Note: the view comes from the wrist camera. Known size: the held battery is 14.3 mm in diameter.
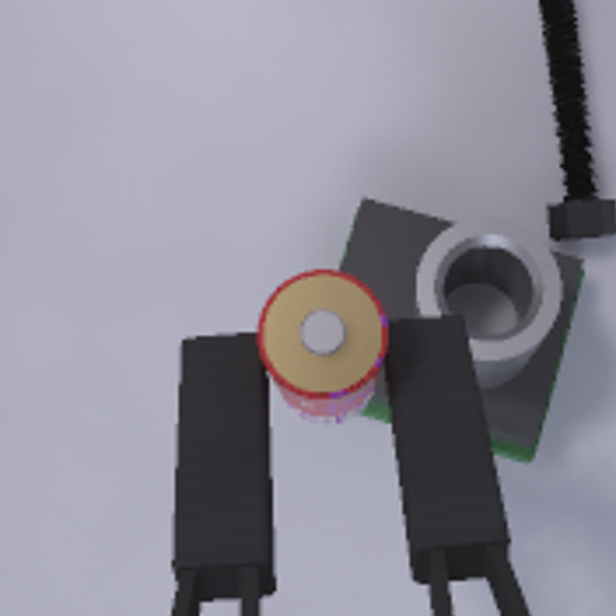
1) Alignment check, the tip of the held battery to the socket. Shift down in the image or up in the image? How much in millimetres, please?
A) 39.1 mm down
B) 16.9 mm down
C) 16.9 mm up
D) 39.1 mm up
C
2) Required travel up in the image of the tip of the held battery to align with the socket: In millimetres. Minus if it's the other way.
16.9
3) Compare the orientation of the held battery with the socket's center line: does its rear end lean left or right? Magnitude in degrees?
Right, 2.8°
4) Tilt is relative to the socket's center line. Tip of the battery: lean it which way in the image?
Right
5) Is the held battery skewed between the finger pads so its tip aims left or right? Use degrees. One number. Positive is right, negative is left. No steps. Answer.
0.0
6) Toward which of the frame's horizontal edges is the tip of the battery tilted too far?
Toward the top edge
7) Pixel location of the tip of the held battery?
(326, 378)
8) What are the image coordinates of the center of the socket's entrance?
(489, 287)
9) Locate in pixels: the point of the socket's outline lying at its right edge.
(534, 287)
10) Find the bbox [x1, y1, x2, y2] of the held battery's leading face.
[279, 331, 374, 425]
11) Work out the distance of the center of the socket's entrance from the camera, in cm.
19.6 cm
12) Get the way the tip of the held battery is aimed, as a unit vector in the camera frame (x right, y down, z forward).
[0.04, 0.10, 0.99]
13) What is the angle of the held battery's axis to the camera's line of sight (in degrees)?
5.6°
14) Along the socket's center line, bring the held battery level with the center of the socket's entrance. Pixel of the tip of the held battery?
(332, 391)
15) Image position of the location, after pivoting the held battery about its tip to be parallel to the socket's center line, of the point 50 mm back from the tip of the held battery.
(300, 311)
